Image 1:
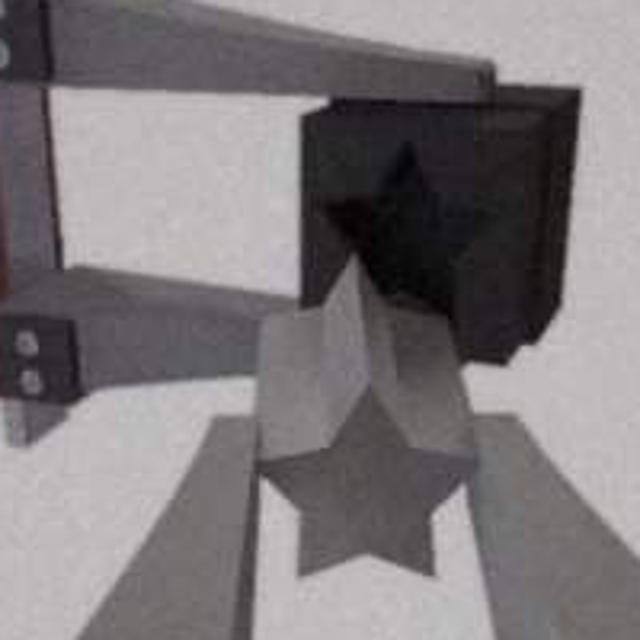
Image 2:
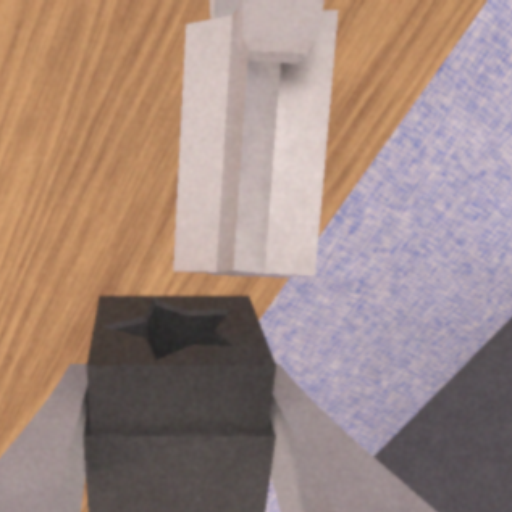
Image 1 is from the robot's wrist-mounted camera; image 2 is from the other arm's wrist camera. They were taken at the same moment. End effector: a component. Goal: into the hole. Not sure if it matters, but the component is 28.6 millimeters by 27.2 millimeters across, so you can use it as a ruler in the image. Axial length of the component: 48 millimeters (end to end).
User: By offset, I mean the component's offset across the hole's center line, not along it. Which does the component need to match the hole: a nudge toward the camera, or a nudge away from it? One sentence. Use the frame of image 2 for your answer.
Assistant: It needs a nudge away from the camera.
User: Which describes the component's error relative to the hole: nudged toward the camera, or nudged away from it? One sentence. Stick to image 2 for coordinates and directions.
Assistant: It's nudged toward the camera.
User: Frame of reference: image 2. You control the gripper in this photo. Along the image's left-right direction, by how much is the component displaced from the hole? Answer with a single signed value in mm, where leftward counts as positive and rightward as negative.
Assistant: -14.0 mm
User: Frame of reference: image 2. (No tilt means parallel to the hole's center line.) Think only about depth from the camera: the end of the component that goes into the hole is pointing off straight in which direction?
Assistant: Toward the camera
